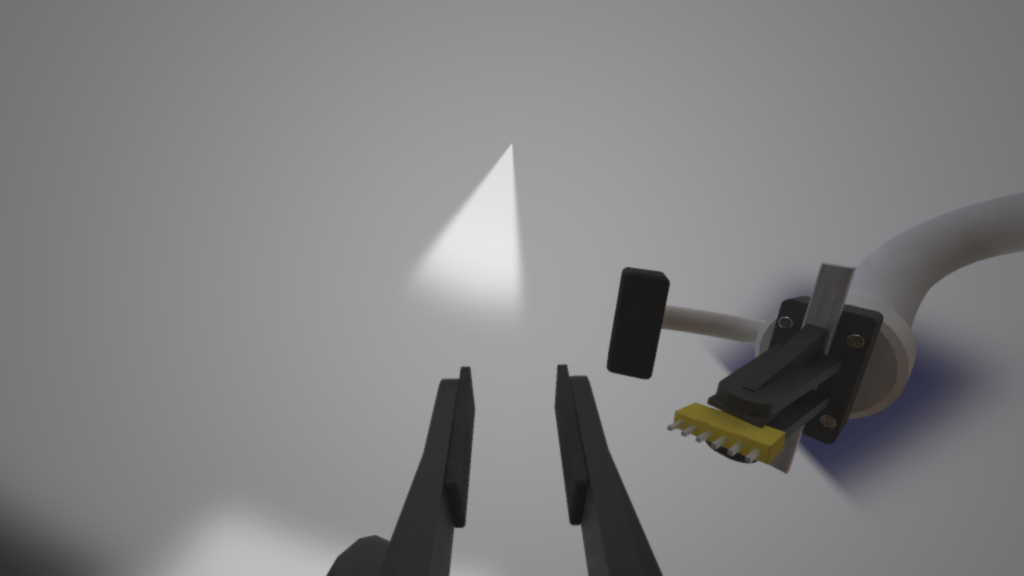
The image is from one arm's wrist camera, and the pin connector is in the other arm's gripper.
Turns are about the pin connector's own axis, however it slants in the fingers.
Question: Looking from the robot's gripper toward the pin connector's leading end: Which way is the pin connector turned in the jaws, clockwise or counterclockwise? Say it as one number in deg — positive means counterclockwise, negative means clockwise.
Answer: -8
